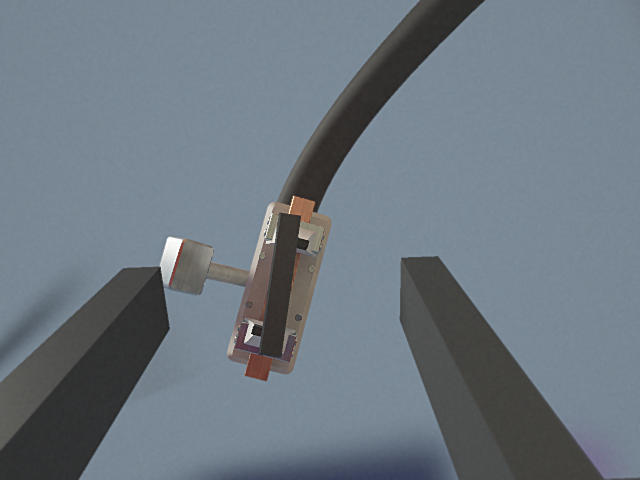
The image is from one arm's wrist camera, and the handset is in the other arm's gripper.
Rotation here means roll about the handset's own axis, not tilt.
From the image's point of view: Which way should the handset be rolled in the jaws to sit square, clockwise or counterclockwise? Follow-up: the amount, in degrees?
7° clockwise
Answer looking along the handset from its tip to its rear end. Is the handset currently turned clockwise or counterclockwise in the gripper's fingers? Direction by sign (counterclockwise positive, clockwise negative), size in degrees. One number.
7
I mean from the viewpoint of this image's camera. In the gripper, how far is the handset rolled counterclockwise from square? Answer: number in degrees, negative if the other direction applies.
7
